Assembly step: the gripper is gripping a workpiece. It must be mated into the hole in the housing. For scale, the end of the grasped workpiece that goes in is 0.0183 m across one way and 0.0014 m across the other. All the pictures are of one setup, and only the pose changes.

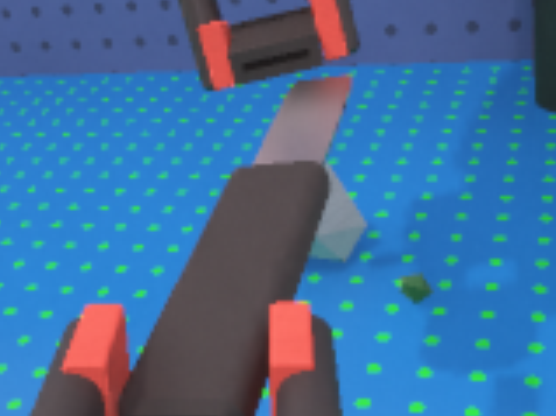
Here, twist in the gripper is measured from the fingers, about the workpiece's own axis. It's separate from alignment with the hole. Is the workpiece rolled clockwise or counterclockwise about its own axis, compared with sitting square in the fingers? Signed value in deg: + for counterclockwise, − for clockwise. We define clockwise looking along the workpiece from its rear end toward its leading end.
13
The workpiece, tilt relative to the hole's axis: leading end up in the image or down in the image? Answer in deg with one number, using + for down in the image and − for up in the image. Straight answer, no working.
-12
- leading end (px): [324, 79]

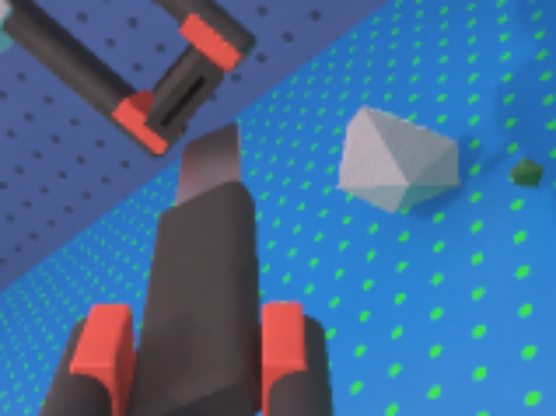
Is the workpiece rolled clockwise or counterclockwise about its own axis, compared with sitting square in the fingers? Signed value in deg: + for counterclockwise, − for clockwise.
26
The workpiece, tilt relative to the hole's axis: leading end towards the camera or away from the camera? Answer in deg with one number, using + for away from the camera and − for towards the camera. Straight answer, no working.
-1
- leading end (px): [211, 132]
